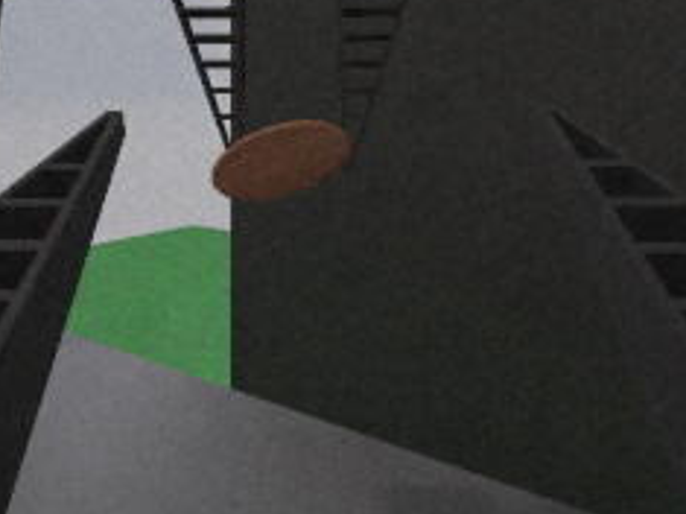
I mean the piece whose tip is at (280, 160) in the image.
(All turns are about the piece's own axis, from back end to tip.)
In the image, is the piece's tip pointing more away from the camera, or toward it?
Toward
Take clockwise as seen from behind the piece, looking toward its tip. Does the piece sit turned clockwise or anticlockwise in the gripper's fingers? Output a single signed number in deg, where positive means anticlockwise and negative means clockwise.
-17
